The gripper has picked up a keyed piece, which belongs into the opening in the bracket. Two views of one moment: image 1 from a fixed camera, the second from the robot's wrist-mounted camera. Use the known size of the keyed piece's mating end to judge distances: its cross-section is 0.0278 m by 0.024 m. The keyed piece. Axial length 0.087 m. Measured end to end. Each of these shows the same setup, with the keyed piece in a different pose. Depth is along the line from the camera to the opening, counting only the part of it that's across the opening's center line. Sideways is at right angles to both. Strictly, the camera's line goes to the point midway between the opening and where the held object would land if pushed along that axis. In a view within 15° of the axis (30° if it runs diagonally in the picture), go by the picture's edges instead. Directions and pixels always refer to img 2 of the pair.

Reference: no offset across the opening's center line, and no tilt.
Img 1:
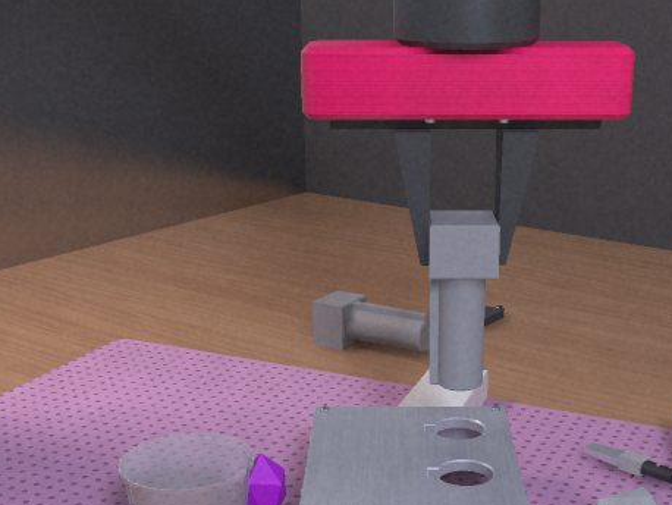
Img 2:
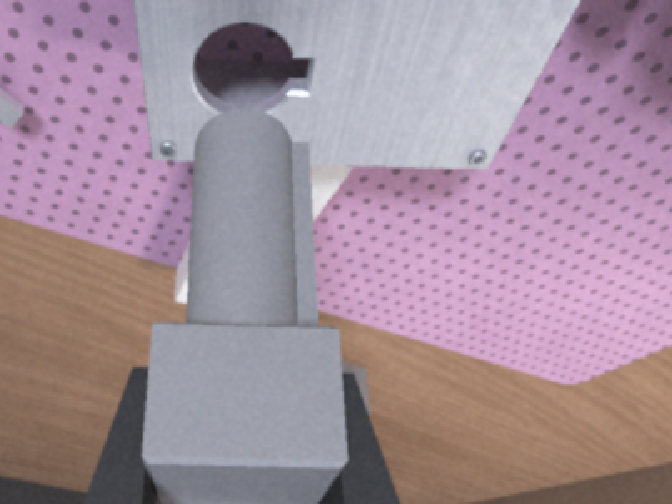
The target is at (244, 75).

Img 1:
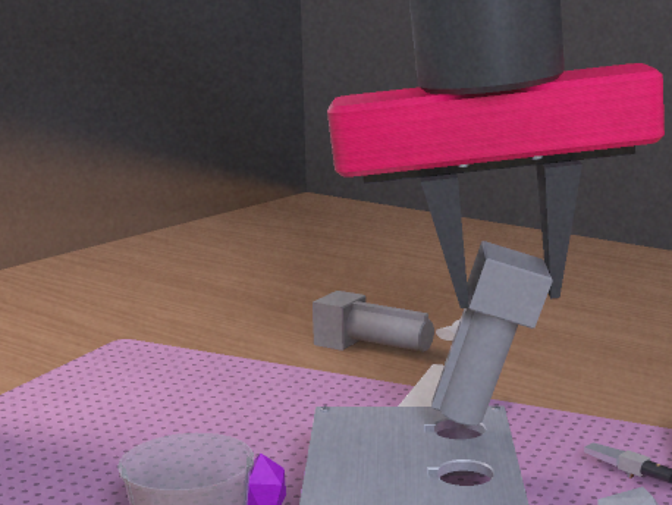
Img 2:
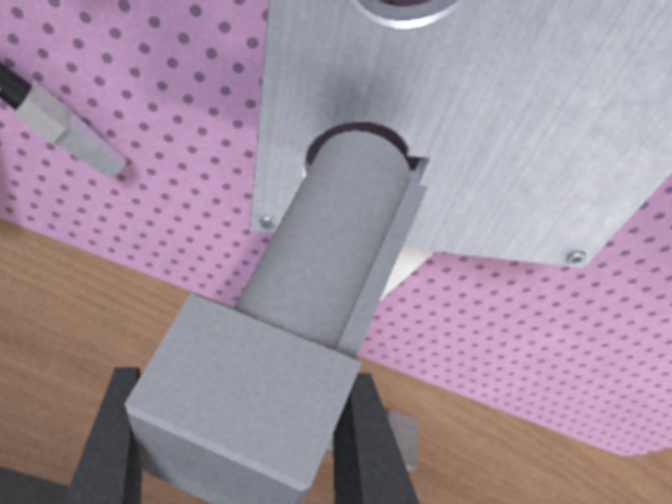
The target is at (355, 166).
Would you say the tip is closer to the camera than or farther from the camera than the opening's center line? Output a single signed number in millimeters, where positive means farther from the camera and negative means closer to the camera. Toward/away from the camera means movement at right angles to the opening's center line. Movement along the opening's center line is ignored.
-9.4

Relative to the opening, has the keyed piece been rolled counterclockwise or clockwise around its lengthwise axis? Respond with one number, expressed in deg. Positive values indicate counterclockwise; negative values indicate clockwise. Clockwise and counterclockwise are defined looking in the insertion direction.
-1

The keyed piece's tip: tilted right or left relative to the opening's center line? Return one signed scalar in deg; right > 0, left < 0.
17

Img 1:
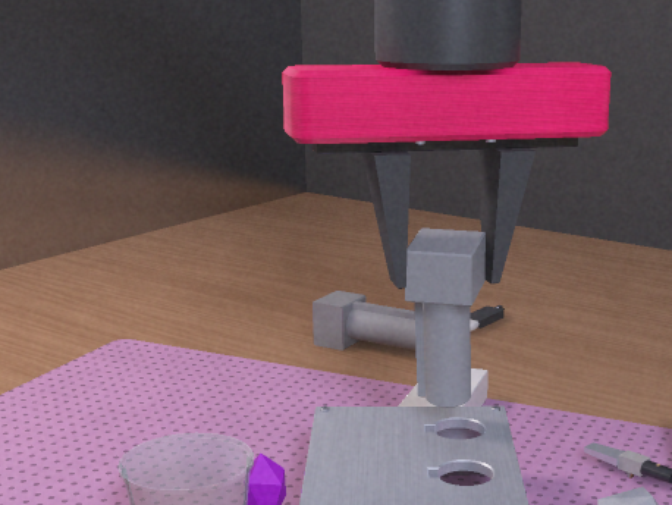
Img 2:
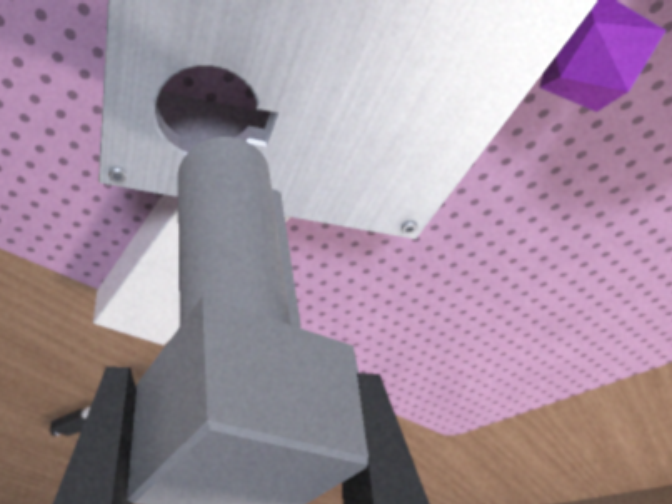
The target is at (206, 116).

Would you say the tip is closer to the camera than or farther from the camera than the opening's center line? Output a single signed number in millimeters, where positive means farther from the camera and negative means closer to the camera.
5.2

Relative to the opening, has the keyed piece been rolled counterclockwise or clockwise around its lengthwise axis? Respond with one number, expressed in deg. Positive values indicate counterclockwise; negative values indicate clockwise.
-16

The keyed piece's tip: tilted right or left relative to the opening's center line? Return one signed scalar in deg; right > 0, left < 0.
-3

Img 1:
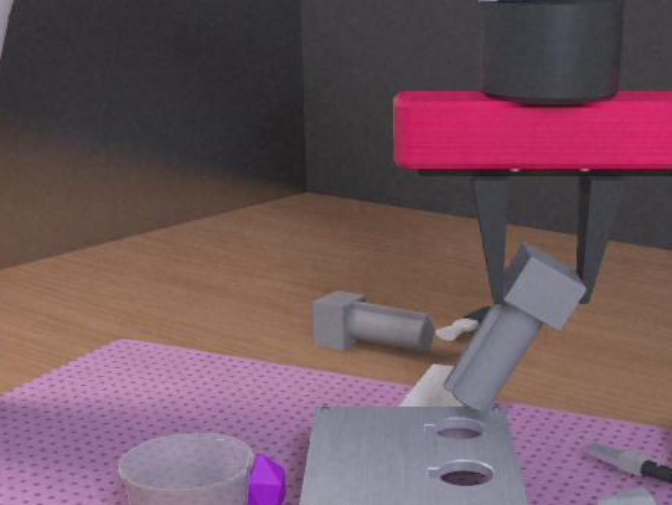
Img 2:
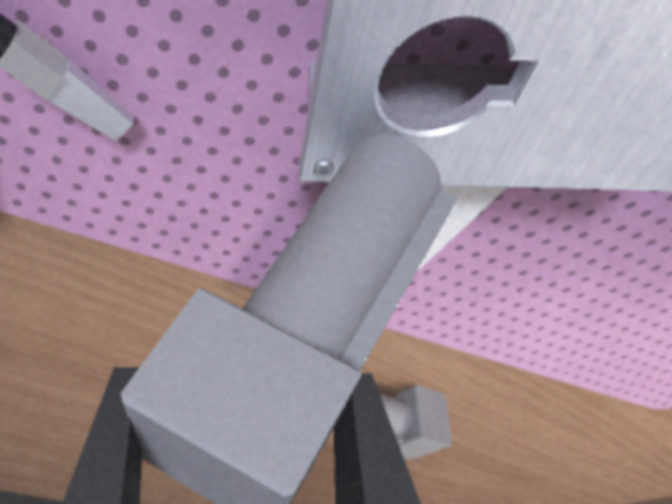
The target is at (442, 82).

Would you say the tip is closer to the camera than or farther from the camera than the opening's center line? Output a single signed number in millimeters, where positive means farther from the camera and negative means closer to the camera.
15.3

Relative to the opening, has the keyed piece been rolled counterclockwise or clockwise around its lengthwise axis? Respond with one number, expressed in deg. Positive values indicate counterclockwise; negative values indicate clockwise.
0

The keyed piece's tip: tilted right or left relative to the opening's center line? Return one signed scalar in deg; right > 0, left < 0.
27
